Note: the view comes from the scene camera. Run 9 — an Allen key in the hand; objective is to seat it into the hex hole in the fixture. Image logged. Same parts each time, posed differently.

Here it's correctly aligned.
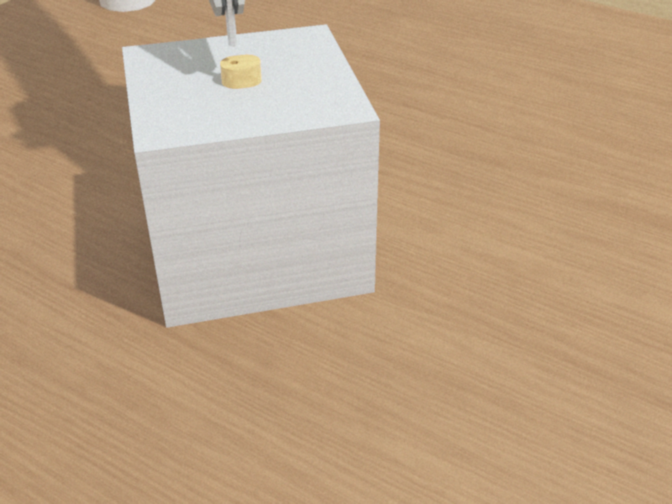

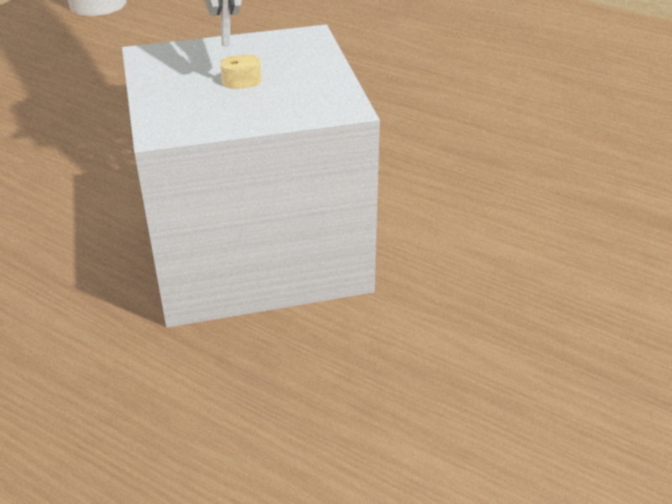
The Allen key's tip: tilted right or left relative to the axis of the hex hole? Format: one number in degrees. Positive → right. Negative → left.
-4.1
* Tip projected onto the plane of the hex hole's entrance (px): (227, 62)

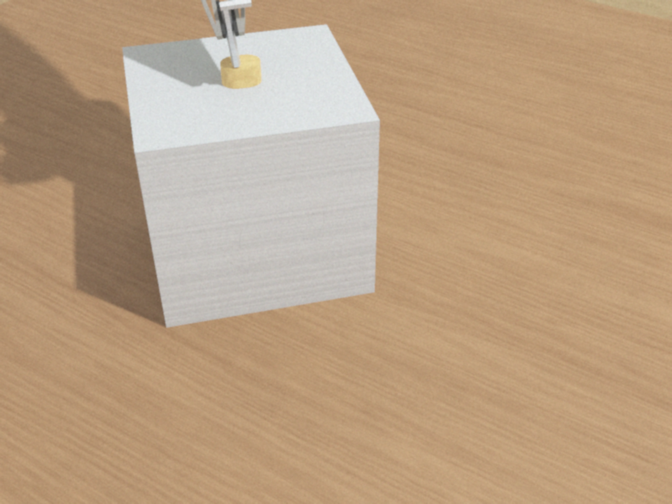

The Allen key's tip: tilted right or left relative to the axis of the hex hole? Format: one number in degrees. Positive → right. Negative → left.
5.0
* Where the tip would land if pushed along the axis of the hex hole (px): (236, 67)

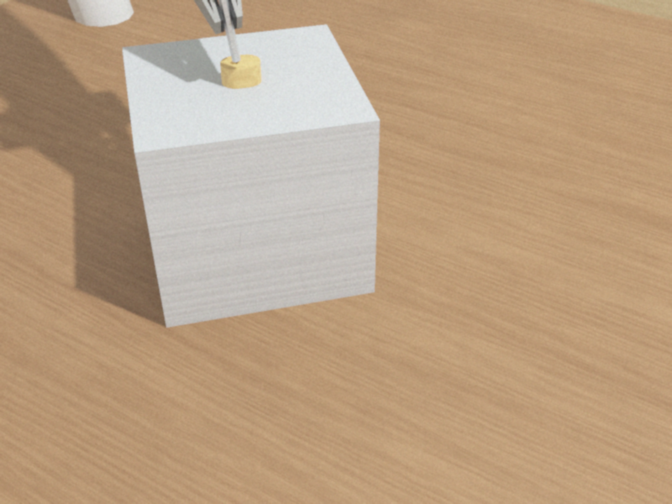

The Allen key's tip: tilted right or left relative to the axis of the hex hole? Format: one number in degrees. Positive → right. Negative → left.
7.4
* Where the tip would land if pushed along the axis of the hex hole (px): (237, 70)

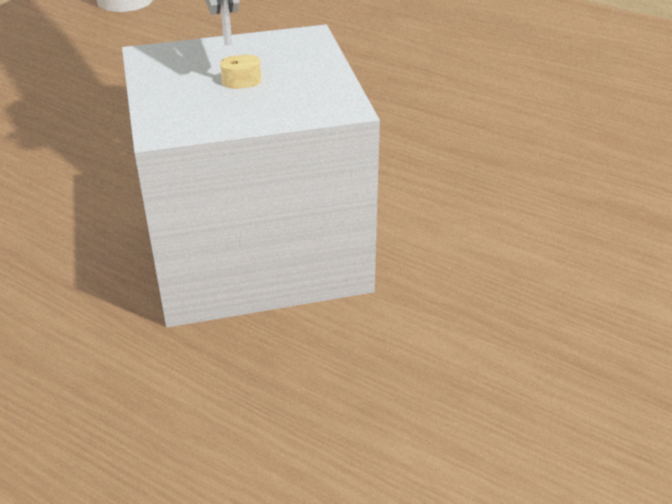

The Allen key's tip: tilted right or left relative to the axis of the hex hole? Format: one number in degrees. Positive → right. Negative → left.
0.0
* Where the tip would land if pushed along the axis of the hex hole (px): (229, 62)

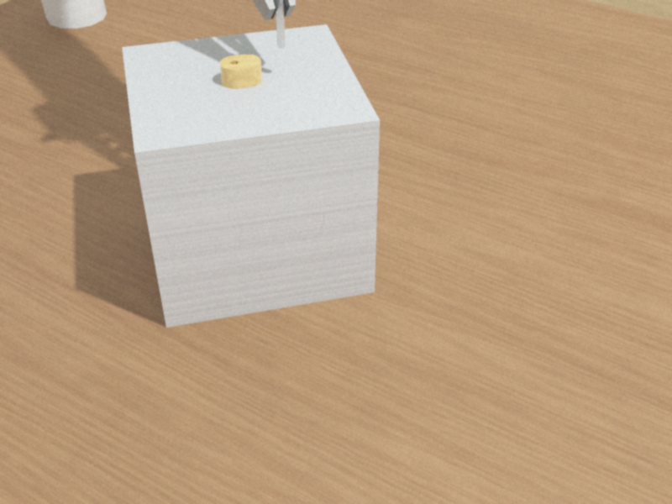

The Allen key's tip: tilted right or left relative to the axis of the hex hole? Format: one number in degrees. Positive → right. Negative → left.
0.3
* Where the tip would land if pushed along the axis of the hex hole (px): (282, 57)

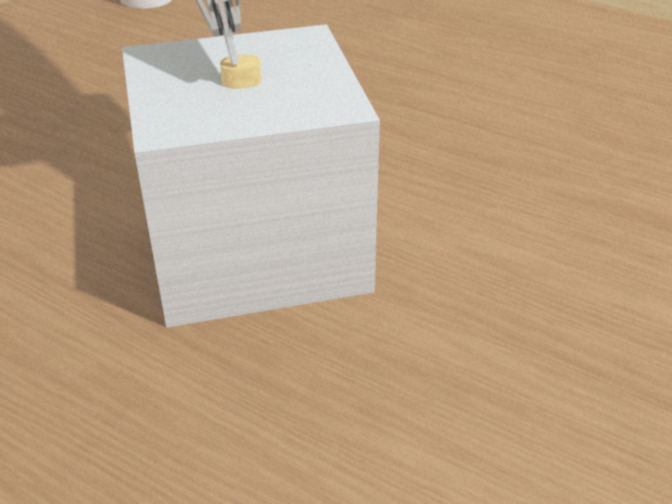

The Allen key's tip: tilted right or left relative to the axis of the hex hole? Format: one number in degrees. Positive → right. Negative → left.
7.8
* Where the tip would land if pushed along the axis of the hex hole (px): (235, 66)
